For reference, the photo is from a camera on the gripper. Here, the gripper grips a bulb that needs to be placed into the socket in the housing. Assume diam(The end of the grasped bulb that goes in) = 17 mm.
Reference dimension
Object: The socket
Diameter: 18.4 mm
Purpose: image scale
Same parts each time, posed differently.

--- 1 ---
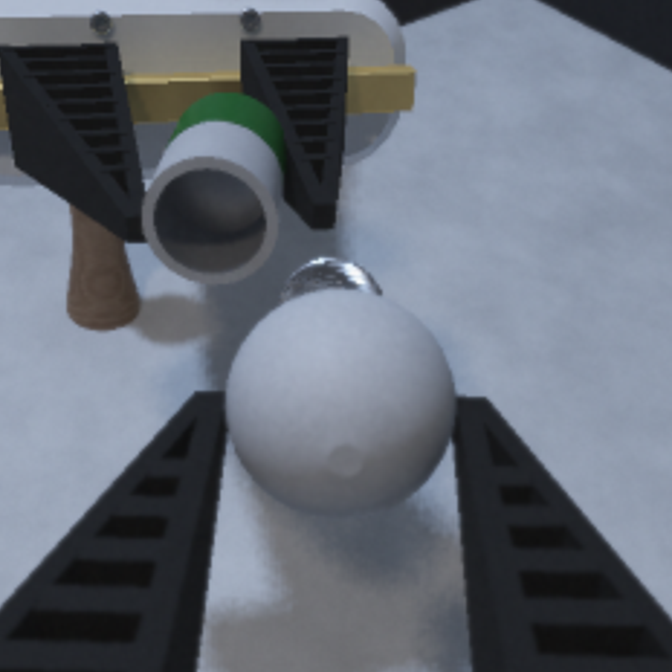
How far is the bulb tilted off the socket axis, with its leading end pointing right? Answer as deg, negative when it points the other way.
-1

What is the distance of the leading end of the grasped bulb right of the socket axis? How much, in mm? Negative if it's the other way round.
21

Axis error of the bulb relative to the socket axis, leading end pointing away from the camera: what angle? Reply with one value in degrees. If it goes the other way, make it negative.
8

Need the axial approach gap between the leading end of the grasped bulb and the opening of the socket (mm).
11 mm

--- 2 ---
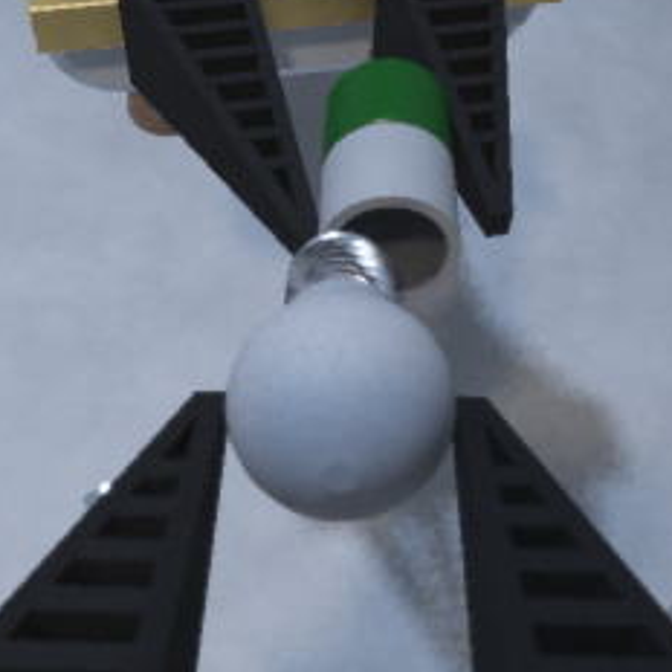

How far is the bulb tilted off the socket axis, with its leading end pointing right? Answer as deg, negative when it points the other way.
-1

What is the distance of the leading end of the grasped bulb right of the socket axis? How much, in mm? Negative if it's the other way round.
-8

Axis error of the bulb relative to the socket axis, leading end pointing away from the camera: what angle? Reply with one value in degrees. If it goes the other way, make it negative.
18

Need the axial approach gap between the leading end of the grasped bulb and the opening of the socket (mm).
3 mm
